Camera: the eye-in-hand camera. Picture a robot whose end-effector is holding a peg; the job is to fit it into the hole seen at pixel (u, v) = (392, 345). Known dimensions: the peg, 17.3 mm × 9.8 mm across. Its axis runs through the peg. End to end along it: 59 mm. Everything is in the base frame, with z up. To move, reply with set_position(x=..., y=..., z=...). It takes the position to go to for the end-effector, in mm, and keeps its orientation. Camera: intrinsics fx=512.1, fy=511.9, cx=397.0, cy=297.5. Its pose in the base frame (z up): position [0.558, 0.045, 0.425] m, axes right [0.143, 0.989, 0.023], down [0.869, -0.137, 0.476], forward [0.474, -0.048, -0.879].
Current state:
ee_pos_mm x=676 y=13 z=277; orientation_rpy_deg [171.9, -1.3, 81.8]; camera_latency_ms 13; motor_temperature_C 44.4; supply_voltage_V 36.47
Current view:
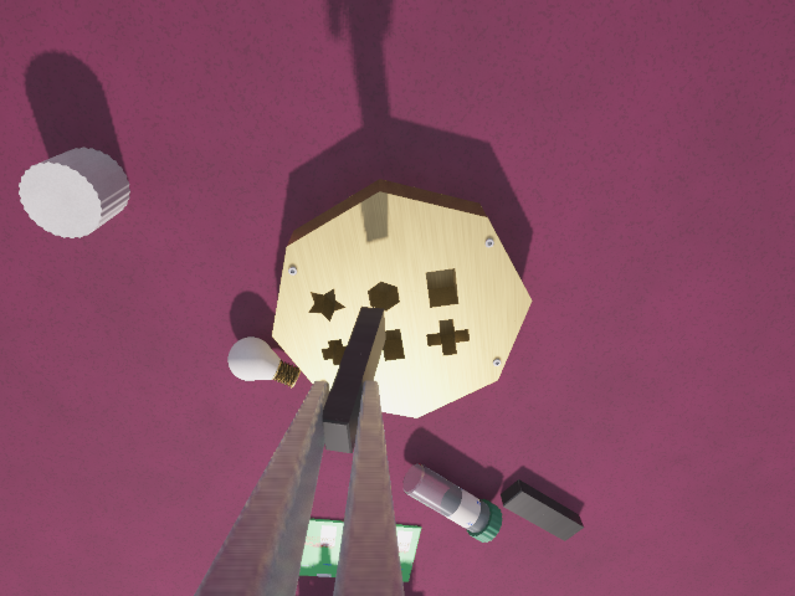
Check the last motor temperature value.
44.4 C
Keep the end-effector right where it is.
set_position(x=676, y=13, z=277)
